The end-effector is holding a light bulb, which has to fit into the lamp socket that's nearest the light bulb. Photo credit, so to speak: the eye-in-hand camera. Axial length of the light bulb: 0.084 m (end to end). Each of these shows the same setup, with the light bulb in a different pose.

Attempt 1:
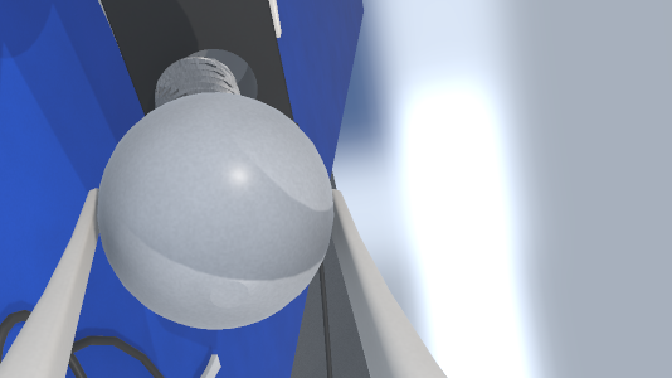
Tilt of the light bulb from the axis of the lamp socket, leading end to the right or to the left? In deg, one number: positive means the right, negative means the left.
-3

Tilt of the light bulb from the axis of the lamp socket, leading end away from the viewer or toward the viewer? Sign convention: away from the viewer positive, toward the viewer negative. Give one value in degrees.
-1
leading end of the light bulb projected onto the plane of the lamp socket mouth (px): [196, 92]

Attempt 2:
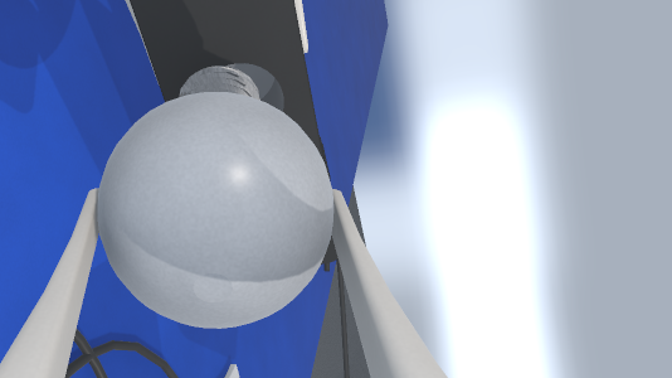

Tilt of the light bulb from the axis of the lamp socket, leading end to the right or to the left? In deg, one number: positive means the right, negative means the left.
+2

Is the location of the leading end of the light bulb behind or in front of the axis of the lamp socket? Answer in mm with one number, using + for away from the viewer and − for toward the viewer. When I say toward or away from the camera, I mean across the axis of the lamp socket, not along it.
-2.3

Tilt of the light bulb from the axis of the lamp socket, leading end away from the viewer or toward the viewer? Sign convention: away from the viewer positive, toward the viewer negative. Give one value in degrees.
+2
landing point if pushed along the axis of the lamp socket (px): [219, 99]

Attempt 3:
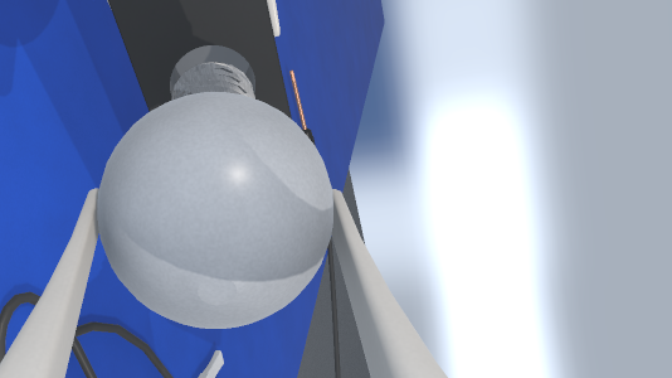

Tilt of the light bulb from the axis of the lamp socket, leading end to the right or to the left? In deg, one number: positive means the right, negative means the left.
0

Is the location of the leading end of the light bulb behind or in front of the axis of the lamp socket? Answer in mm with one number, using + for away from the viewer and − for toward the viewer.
0.0

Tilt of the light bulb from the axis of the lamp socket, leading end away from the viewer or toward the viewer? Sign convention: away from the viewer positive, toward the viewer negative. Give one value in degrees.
0
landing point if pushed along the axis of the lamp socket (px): [212, 86]

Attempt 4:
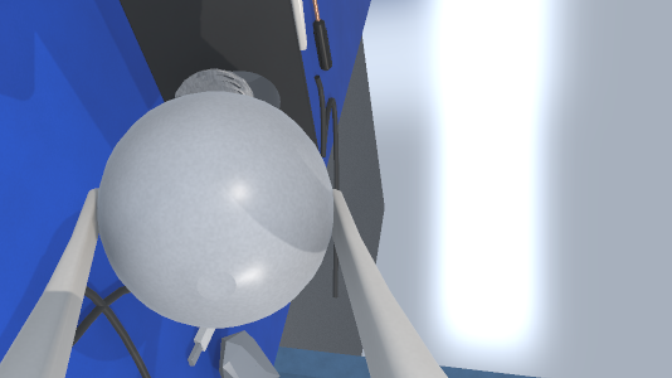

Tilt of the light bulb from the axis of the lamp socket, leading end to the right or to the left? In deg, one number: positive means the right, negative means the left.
-1

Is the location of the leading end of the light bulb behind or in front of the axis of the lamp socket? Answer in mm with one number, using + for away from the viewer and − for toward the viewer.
-5.0

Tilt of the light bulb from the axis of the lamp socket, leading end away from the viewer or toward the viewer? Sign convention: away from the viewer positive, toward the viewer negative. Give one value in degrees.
+19
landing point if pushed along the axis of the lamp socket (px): [214, 93]
